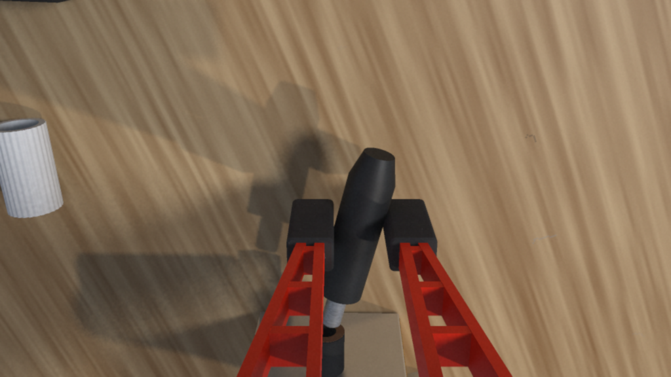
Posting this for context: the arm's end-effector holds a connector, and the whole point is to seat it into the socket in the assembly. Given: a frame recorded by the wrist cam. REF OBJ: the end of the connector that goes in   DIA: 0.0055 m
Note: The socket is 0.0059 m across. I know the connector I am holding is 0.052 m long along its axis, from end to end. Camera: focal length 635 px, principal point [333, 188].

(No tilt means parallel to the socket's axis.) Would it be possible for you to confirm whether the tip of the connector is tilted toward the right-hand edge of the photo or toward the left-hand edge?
It is tilted toward the left-hand edge.

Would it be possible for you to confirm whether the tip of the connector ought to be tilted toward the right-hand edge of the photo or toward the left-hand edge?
It ought to be tilted toward the right-hand edge.

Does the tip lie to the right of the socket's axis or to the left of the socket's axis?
right

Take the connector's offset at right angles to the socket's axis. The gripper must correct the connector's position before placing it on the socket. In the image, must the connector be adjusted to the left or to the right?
To the left

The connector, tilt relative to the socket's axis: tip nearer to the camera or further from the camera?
further

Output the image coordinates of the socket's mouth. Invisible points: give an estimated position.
[325, 331]

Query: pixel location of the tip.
[330, 323]

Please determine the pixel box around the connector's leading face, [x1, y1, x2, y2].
[323, 319, 336, 328]

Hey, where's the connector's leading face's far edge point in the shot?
[330, 319]

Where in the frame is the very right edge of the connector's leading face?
[336, 324]

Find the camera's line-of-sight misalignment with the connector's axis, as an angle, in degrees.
55.1

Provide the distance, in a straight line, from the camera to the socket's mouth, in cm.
18.0 cm

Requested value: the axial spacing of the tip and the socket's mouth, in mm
1.7

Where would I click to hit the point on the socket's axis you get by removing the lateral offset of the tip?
[325, 325]

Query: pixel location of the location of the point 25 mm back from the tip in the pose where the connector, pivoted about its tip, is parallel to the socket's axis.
[329, 242]

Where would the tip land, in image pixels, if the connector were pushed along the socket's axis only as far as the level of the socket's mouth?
[330, 328]
